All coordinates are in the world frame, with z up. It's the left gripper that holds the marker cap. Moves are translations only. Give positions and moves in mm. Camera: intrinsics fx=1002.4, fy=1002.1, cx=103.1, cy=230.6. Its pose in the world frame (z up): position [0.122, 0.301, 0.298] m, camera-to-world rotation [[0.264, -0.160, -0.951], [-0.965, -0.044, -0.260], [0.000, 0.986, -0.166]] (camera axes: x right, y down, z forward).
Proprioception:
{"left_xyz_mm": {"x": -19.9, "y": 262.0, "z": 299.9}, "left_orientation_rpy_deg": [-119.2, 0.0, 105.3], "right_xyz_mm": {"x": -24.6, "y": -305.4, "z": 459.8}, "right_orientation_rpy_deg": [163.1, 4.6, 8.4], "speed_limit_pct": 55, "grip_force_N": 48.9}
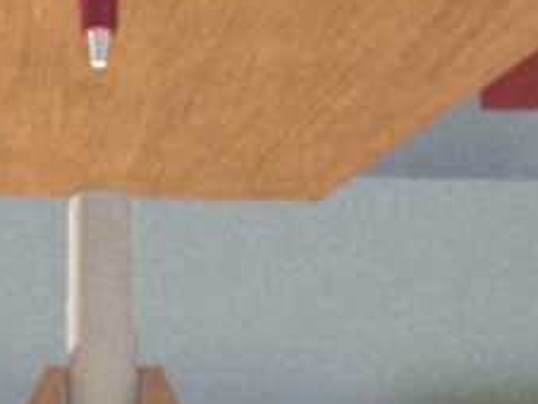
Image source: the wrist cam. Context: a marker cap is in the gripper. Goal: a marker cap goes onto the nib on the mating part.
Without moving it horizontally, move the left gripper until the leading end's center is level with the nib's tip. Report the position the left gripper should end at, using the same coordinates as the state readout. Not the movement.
{"x": -19.9, "y": 262.0, "z": 277.8}
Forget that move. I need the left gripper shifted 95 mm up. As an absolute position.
{"x": -19.9, "y": 262.0, "z": 394.9}
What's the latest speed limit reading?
55%
